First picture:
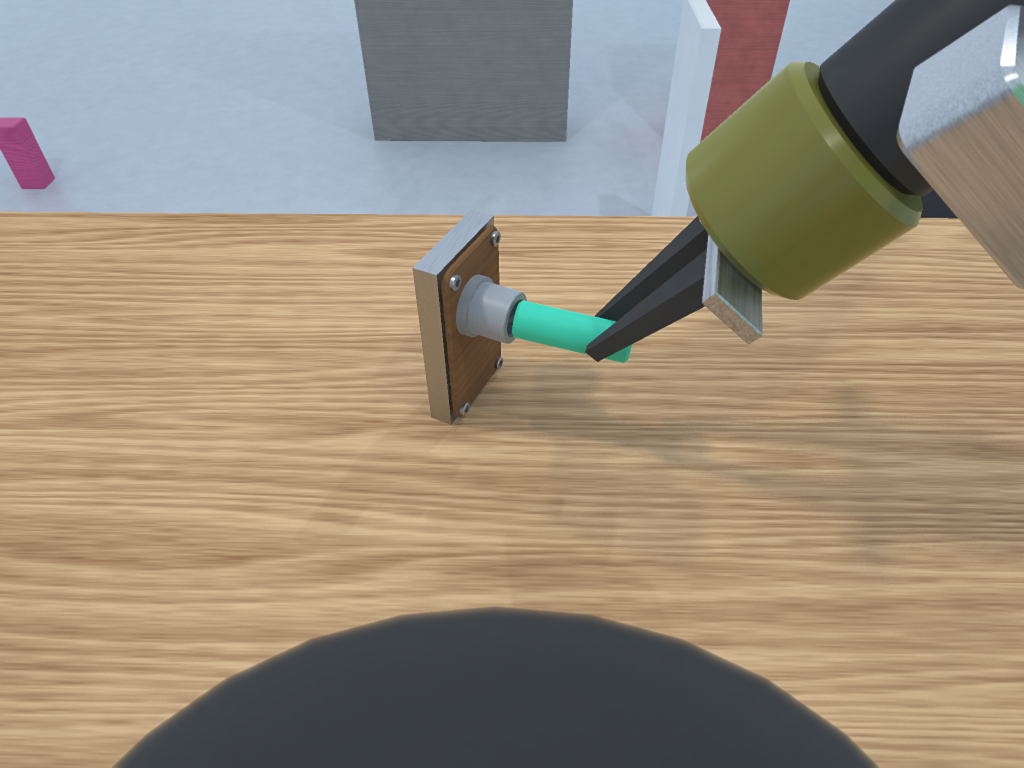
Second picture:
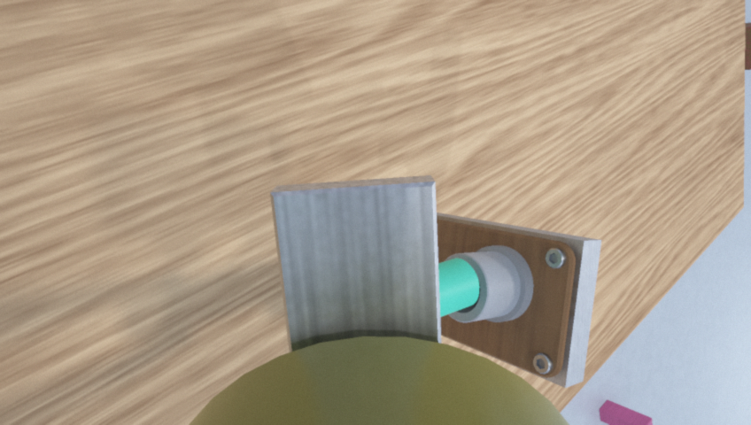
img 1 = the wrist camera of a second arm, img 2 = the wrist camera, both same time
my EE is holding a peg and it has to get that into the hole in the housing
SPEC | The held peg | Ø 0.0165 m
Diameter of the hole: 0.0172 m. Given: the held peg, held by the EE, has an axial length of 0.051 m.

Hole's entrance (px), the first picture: (515, 318)
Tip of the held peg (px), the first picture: (516, 318)
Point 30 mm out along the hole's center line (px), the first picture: (579, 337)
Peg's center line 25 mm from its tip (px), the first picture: (572, 331)
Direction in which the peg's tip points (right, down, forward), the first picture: [-0.97, -0.23, 0.11]
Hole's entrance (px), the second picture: (460, 287)
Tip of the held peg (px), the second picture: (464, 281)
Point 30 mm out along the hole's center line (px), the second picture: (394, 295)
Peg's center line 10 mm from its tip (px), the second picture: (441, 288)
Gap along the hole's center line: 1.7 mm
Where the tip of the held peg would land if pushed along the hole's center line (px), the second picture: (468, 280)
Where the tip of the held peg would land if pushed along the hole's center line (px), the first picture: (512, 317)
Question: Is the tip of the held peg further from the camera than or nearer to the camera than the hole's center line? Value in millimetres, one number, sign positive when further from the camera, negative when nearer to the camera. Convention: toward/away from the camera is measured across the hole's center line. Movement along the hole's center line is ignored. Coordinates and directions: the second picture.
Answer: -3.8
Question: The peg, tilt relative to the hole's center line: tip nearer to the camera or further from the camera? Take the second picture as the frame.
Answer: Nearer
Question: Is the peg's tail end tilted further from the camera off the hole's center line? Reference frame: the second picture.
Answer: Yes
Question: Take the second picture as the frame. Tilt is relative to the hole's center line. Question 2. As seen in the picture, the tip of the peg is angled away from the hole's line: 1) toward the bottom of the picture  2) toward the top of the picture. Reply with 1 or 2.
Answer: 2
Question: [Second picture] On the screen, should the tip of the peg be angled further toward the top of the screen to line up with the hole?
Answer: No
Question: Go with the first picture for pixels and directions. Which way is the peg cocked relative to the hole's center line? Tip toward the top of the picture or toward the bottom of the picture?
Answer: Down
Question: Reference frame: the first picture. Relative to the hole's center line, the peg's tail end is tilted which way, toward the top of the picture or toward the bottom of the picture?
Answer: Up
